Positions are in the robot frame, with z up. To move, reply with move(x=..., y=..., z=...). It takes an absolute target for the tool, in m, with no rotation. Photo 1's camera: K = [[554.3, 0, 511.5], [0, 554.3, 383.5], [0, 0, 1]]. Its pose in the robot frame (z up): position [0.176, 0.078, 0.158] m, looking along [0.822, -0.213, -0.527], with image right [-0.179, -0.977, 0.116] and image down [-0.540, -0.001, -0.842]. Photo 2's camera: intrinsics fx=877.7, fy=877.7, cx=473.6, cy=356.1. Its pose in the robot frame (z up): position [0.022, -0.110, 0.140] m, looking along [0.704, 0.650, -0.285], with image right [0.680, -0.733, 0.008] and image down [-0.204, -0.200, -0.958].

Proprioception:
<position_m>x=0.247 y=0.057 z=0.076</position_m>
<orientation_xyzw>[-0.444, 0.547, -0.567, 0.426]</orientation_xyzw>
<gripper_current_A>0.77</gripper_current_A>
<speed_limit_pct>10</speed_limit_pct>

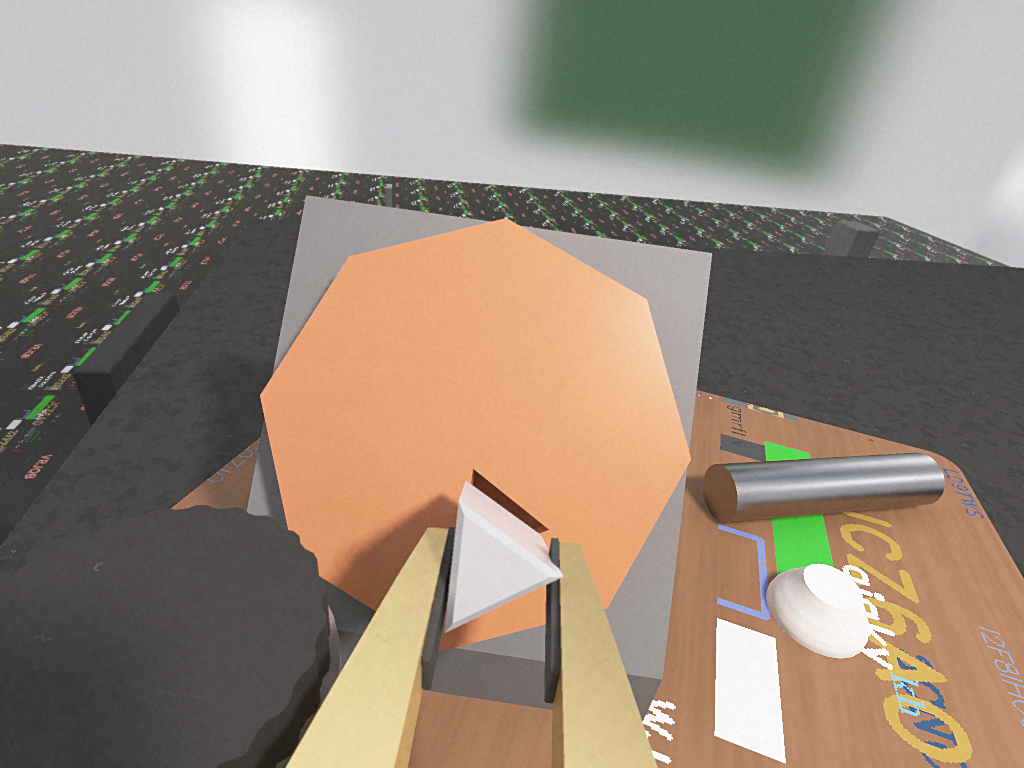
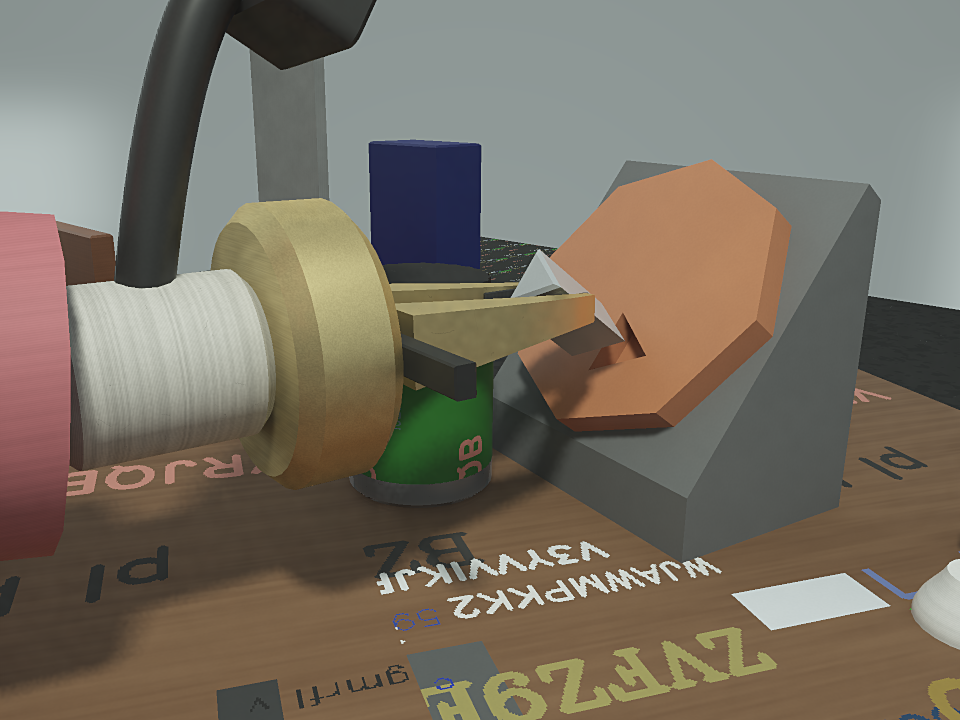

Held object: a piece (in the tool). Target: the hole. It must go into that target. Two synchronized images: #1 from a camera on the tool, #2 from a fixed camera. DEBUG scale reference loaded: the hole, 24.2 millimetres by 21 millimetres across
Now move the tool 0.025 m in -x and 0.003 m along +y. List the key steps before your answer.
Now at x=0.247 y=0.057 z=0.076
Move by x=-0.025 y=0.003 z=0.000
x: 0.247 - 0.025 = 0.222
y: 0.057 + 0.003 = 0.060
z: 0.076 + 0.000 = 0.076
So: move(x=0.222, y=0.060, z=0.076)
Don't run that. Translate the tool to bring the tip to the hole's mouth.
move(x=0.254, y=0.054, z=0.071)
